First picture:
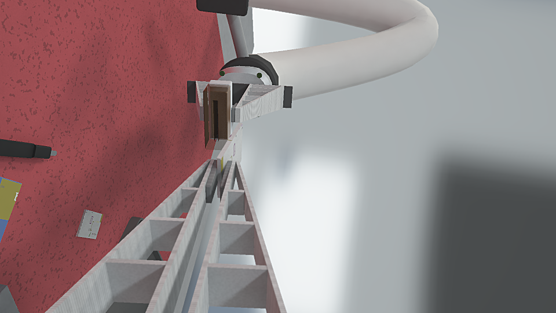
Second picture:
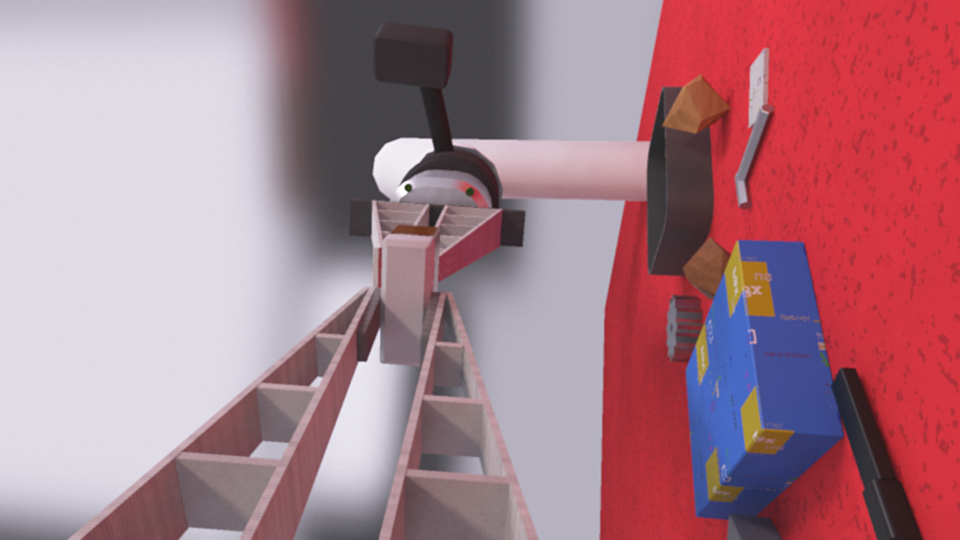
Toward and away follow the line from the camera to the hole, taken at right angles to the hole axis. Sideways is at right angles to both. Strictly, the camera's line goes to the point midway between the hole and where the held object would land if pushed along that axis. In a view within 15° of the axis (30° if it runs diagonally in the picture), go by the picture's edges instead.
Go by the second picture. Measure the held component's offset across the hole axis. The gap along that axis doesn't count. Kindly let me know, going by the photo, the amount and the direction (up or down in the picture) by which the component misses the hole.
Down, 4.4 mm

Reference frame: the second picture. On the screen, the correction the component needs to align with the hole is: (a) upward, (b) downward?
(a) upward

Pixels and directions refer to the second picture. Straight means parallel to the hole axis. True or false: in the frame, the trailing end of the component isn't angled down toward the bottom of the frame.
False

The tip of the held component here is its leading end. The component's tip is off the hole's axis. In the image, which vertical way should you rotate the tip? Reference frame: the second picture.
Down

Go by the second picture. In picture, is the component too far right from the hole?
No

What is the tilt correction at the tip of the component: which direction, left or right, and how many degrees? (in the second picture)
Right, 11°
